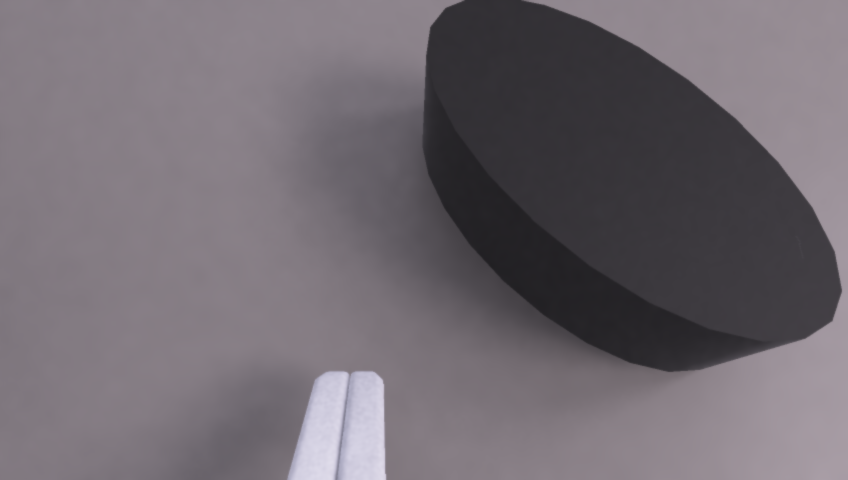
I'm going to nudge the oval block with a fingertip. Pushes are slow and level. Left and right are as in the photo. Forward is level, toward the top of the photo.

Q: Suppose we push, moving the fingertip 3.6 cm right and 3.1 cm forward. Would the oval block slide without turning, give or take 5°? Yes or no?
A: Yes
